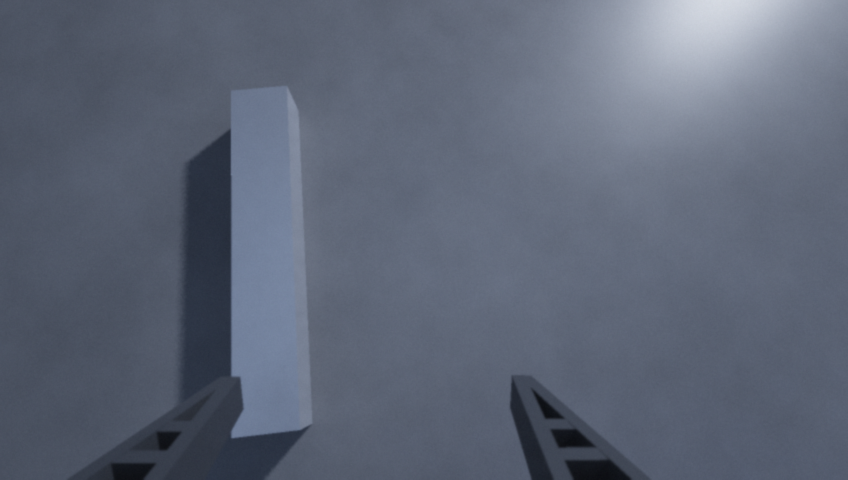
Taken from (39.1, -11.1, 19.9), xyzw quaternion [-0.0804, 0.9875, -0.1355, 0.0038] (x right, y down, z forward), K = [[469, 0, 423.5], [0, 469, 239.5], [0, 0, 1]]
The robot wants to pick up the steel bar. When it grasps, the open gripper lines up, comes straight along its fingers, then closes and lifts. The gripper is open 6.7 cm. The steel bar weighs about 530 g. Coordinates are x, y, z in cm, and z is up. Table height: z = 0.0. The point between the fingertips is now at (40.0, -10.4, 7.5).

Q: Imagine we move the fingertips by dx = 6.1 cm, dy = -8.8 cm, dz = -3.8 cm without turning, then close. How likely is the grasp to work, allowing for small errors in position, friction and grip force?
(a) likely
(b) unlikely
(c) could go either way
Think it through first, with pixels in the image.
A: Open fingertips: (181, 123) and (357, 123)
Their height above the table: 3.7 cm
Way in: clear.
Between the pads: nothing. They close 1.7 cm short of it.
Answer: b

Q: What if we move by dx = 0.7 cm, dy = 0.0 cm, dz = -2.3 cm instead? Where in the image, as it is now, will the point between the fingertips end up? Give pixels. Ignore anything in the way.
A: (358, 384)

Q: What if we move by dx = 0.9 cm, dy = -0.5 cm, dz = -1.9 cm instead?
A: (356, 365)

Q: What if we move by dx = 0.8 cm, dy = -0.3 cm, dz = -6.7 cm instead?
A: (371, 373)
